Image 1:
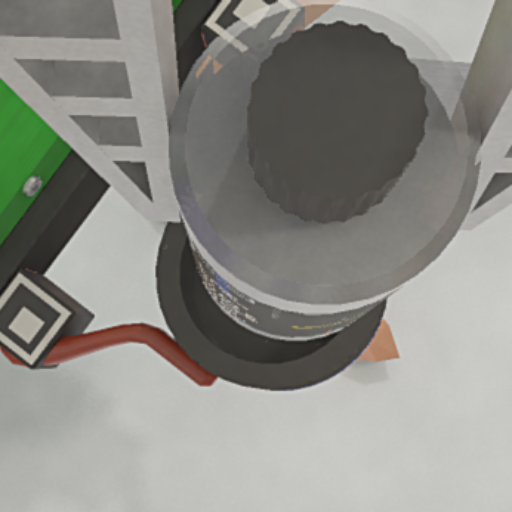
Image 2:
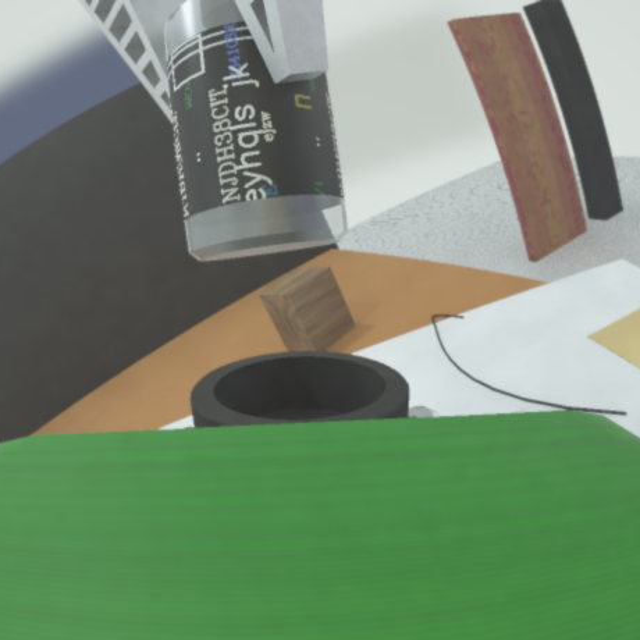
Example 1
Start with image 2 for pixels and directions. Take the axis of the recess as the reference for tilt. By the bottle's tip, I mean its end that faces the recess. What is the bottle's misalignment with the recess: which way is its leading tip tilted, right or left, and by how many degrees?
Right, 5 degrees
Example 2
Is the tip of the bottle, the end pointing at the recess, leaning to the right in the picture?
Yes
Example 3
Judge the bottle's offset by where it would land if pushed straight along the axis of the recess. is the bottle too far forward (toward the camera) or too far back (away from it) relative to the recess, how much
too far back, 6.1 mm
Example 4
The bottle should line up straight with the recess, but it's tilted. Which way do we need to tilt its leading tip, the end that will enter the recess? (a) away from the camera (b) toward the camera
a
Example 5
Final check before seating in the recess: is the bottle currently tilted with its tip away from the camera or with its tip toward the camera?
It is tilted with its tip 7° toward the camera.
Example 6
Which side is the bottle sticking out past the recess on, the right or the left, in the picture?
left
